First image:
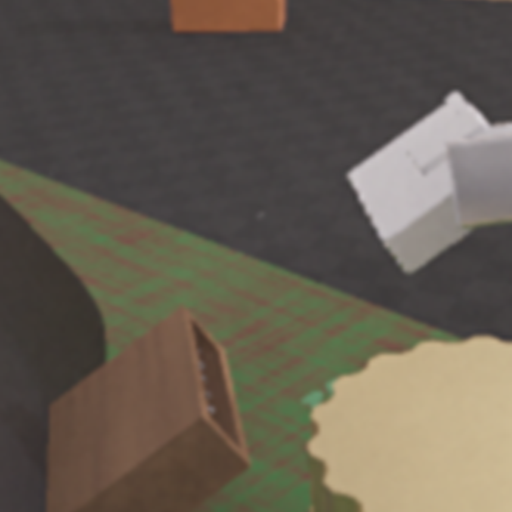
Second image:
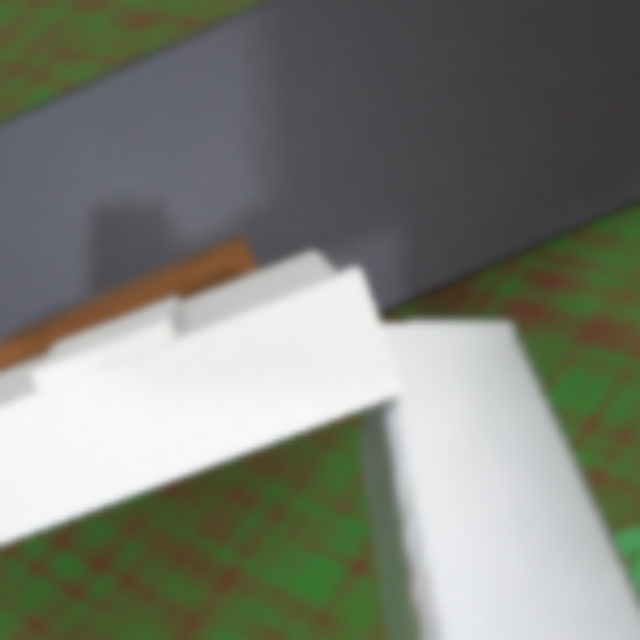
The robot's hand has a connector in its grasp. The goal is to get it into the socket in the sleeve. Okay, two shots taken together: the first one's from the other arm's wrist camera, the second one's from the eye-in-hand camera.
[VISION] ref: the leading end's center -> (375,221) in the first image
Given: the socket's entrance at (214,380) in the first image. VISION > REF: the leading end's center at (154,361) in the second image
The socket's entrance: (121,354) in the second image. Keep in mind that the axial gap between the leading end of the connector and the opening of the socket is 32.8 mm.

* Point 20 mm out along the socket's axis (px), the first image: (322,298)
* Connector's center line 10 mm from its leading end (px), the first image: (430,183)
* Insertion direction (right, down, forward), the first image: [-0.79, 0.61, 0.05]
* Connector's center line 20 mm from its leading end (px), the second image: (133,420)
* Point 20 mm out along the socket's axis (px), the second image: (100,386)
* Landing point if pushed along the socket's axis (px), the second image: (174,315)
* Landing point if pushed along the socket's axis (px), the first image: (203,351)
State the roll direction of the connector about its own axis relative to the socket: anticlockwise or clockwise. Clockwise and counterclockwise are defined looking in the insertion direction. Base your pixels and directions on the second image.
Clockwise
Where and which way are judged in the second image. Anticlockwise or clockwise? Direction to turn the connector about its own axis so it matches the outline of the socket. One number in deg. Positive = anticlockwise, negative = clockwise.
2
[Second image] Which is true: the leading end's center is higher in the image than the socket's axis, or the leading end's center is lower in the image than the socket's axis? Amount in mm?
Higher, 4 mm
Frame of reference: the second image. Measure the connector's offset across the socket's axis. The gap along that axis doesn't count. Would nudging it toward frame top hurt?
Yes
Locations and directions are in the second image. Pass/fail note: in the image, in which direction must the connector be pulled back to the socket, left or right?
Left
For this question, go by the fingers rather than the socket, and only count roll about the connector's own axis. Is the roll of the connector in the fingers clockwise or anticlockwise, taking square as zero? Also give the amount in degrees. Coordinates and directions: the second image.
Anticlockwise, 20°
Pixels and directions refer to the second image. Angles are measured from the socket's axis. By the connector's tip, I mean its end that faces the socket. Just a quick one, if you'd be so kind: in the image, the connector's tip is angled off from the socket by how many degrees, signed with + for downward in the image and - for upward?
-2°
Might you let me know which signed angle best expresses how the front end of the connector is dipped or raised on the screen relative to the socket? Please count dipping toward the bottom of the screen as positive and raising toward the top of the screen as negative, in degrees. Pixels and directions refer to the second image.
-2°
